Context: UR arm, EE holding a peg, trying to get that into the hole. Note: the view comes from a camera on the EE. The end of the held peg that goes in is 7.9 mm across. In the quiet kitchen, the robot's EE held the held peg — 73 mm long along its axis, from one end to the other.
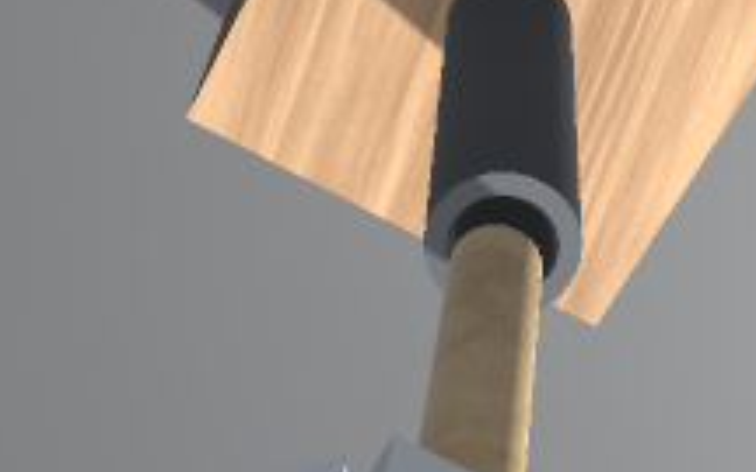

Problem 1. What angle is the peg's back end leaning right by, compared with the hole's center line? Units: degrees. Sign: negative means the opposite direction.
-2.2

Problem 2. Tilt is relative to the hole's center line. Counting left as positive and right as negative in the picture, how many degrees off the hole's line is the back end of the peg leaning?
2.2°

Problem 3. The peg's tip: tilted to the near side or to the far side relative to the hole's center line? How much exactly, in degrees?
far side, 0.7°

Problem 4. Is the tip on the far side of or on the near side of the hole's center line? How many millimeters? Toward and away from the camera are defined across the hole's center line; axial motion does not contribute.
0 mm

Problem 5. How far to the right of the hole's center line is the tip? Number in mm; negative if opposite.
-1
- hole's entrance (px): (502,246)
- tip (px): (495,267)
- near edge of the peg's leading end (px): (497,224)
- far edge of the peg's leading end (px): (494,309)
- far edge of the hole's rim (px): (501,293)
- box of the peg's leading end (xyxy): [449, 225, 541, 309]
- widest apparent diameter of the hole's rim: 105 px
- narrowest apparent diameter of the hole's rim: 95 px
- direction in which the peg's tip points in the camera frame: [0.09, -0.49, 0.87]
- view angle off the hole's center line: 24.3°
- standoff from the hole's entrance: 3 mm
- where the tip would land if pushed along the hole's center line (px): (496,250)
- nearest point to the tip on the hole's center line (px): (502,263)
